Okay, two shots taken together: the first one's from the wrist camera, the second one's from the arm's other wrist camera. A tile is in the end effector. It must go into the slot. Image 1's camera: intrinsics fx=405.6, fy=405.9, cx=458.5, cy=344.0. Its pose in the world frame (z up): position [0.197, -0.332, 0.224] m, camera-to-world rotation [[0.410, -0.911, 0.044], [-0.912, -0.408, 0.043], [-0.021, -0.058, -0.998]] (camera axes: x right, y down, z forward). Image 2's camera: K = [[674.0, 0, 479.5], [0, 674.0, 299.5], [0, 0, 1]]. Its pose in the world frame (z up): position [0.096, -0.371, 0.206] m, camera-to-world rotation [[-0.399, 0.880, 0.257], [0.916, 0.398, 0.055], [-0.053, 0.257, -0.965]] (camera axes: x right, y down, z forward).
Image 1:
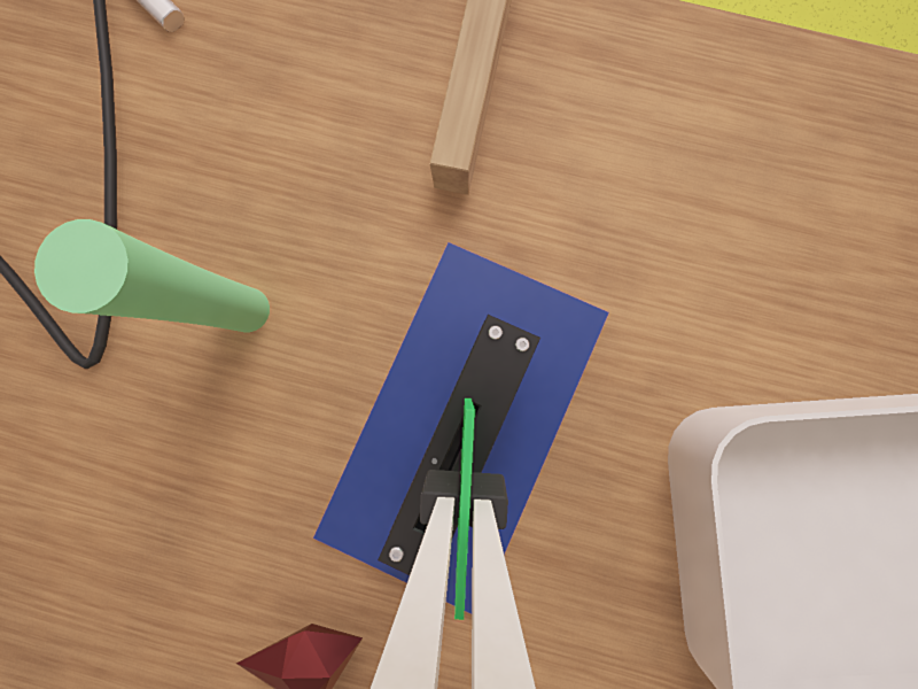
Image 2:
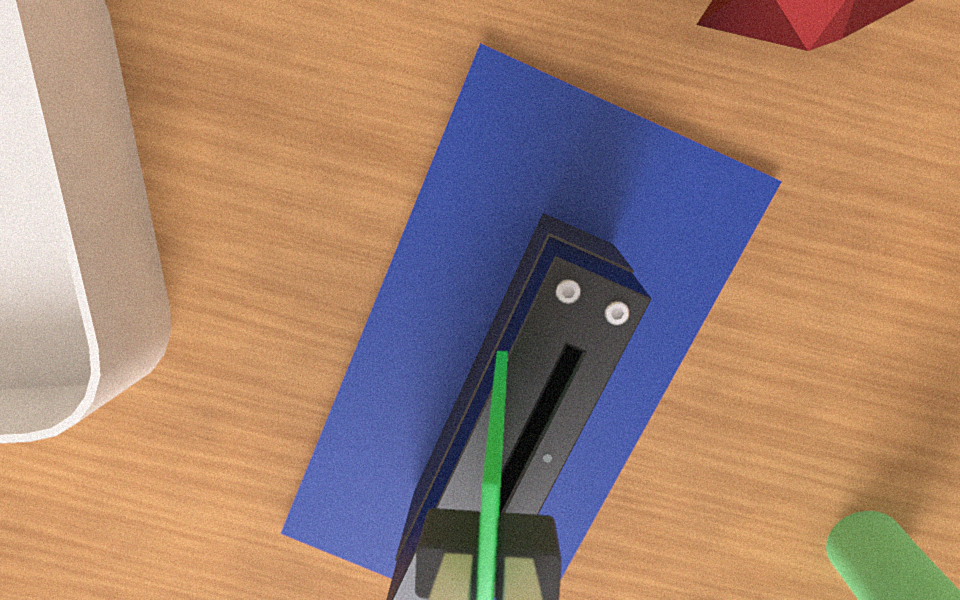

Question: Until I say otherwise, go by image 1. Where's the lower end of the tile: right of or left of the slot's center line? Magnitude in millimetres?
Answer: right, 6 mm
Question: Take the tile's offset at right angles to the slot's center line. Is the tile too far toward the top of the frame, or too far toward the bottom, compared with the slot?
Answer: Too far toward the top
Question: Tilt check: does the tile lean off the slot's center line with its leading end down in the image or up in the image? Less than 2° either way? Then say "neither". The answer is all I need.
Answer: neither
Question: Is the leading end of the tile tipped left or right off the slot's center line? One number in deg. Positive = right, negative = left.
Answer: -1
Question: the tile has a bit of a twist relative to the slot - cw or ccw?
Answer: ccw
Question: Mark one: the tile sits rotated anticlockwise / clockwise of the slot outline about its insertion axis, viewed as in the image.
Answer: anticlockwise
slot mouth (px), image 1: [447, 467]
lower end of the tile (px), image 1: [464, 465]
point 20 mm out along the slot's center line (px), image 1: [444, 481]
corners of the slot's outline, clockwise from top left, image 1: [470, 402], [479, 406], [423, 532], [414, 528]
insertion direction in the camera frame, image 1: [0.02, 0.06, 1.00]
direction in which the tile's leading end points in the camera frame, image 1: [0.01, 0.08, 1.00]
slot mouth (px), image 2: [525, 448]
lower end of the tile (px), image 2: [496, 456]
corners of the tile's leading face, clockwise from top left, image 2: [497, 350], [507, 351], [496, 552], [486, 552]
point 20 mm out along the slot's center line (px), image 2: [526, 496]
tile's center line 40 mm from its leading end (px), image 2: [487, 578]
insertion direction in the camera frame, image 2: [0.05, -0.26, 0.96]
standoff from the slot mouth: 2 mm
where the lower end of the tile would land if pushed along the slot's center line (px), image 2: [497, 451]
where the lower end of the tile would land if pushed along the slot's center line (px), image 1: [464, 464]
